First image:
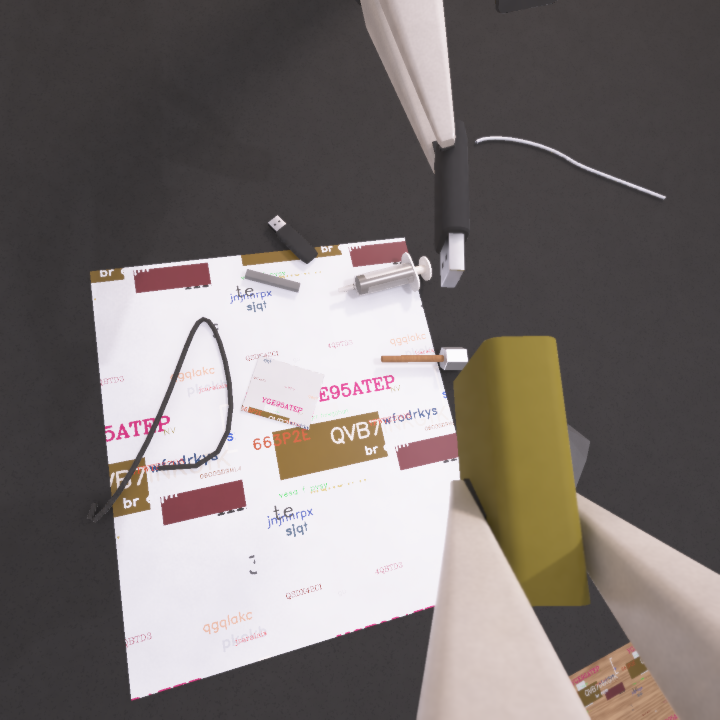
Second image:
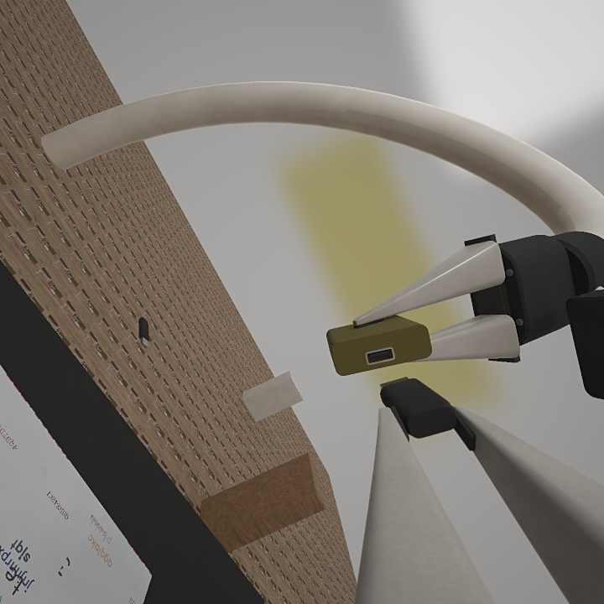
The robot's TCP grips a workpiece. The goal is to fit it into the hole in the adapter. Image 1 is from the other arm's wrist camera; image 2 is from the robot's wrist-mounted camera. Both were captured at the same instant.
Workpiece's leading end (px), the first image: (452, 279)
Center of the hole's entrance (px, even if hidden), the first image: (485, 365)
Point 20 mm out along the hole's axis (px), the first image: (480, 299)
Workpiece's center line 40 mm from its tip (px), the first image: (450, 164)
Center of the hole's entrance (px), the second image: (380, 356)
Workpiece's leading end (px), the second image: (394, 385)
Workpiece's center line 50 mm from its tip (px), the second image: (431, 421)
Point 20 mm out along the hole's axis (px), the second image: (388, 364)
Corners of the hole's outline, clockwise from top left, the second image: (366, 354), (391, 348), (393, 358), (368, 363)
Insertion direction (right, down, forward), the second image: [0.02, -0.05, 1.00]
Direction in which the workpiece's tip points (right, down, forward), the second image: [0.02, 0.00, 1.00]
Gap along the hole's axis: 26.7 mm
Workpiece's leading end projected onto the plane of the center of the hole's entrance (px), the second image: (382, 371)
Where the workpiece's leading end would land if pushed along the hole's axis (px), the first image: (458, 366)
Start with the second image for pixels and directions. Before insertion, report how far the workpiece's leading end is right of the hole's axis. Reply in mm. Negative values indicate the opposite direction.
1.3
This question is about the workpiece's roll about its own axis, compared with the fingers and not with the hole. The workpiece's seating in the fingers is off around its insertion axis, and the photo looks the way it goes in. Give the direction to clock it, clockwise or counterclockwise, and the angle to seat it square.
clockwise, 14.7°
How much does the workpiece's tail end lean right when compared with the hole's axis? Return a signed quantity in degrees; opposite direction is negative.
-0.1
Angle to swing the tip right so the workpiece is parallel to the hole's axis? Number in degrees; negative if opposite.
-0.1
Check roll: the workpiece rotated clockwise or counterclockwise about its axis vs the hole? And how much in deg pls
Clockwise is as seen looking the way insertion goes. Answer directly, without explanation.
Counterclockwise, 3.5°
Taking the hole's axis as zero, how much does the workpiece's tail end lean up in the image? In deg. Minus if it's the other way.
2.8
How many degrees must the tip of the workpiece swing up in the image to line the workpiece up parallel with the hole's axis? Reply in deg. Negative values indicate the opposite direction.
2.8
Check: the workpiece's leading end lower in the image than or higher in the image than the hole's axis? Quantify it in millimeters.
Lower, 7.5 mm
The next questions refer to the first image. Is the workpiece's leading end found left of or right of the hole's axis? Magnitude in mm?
Left, 7.5 mm
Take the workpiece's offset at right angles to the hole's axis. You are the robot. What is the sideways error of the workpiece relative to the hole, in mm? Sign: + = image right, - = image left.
-7.5 mm
